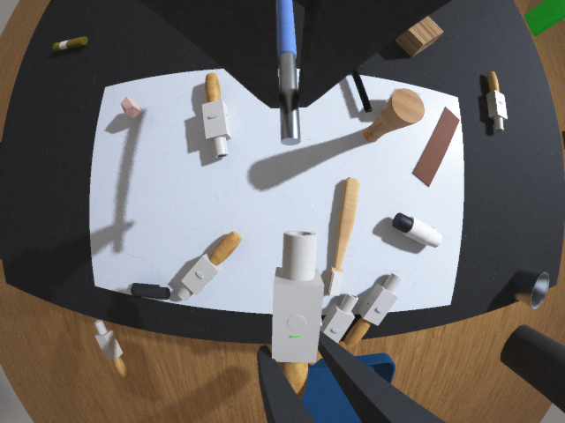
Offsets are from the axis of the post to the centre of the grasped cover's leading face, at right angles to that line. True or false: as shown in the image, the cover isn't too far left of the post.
True
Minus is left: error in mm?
2 mm
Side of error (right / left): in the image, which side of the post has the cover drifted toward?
Right
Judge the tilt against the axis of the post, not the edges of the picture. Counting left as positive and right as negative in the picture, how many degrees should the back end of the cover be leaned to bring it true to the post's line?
-5°
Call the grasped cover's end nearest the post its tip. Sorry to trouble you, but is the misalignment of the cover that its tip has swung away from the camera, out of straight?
No
